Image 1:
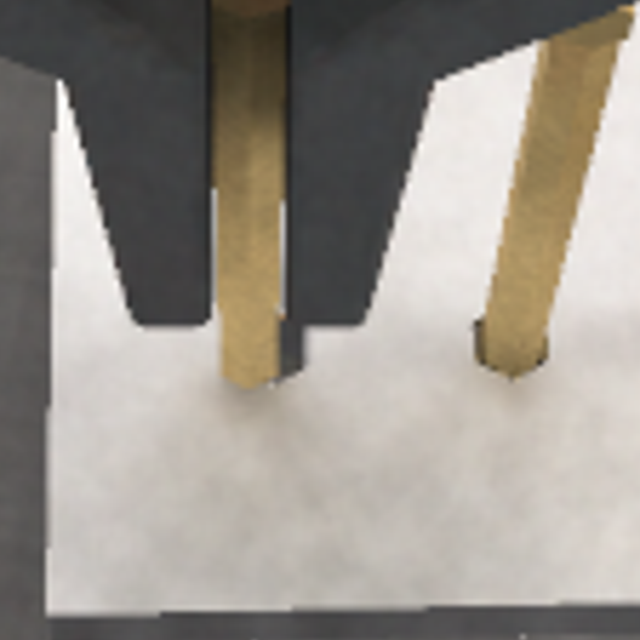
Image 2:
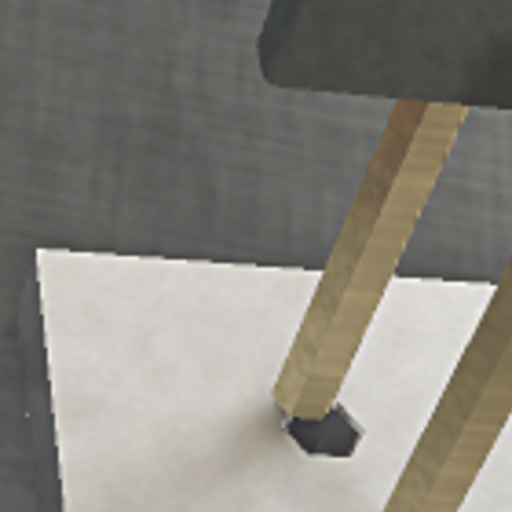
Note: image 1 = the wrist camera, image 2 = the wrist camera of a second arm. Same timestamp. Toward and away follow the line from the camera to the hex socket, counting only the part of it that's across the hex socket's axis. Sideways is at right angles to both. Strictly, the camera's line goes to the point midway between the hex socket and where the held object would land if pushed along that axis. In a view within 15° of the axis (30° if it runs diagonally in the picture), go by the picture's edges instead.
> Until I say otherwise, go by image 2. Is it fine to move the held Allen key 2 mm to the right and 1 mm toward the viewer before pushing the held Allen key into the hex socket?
Yes. It's already straight, so go ahead.
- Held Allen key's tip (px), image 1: (248, 361)
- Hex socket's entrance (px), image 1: (273, 346)
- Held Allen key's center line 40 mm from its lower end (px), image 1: (249, 36)
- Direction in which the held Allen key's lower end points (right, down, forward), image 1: [0.01, 0.51, 0.86]
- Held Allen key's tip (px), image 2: (301, 399)
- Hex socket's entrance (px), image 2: (323, 427)
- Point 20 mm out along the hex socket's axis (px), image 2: (424, 208)
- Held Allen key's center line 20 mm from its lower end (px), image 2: (400, 178)
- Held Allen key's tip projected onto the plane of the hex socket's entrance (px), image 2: (298, 406)
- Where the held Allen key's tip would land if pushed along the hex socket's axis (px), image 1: (248, 366)
